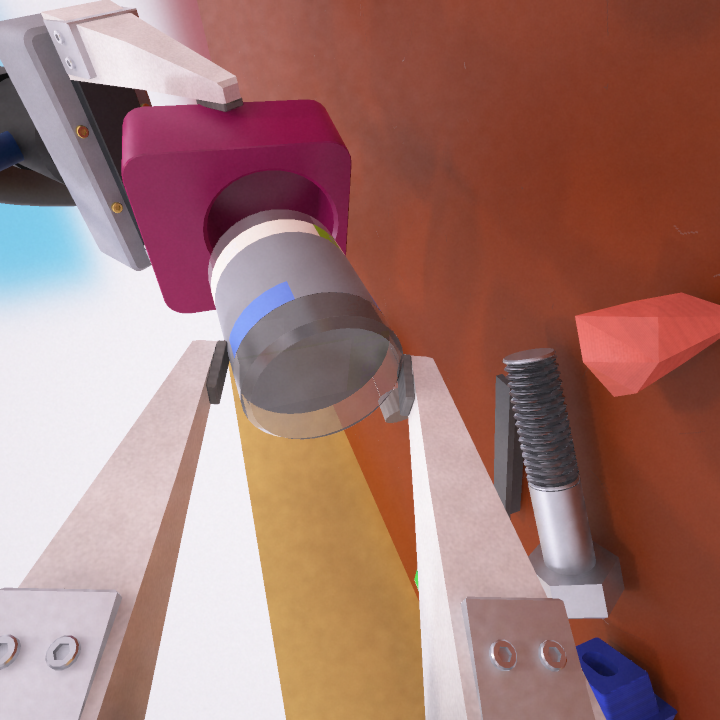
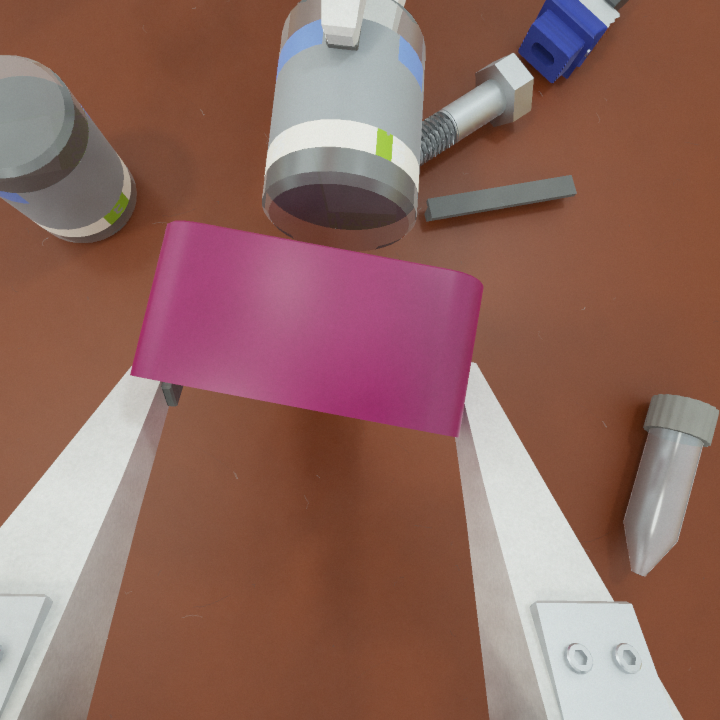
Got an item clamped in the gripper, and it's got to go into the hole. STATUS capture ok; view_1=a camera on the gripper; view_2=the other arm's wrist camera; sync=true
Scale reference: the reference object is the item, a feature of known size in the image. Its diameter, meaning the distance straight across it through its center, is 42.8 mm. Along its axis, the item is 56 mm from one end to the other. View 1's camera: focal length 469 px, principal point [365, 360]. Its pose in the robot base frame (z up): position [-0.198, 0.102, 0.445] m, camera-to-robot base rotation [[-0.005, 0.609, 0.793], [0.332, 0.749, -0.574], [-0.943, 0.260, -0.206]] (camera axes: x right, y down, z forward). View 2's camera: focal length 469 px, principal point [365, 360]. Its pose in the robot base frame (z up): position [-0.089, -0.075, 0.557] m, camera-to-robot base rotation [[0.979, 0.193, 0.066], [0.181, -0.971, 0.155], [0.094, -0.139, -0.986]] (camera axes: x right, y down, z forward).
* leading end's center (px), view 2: [339, 222]
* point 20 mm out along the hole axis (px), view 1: [284, 267]
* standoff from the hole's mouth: 21 mm
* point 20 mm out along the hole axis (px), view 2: [343, 231]
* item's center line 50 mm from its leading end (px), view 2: [352, 66]
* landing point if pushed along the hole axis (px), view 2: [324, 295]
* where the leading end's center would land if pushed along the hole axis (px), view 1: [264, 229]

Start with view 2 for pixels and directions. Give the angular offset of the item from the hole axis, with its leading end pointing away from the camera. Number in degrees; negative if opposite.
-5

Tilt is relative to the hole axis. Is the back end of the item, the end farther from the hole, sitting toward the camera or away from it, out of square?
Away from it

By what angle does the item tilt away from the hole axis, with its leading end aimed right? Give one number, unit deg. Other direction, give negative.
6

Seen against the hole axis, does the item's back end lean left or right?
left
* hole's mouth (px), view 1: [273, 231]
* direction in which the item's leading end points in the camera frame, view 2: [-0.07, 0.98, -0.18]
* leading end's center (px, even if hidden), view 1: [275, 268]

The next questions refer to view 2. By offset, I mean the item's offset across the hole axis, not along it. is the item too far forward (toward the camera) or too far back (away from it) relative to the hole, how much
too far forward, 3 mm

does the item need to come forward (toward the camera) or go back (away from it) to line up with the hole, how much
back, 3 mm
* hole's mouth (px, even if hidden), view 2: [330, 299]
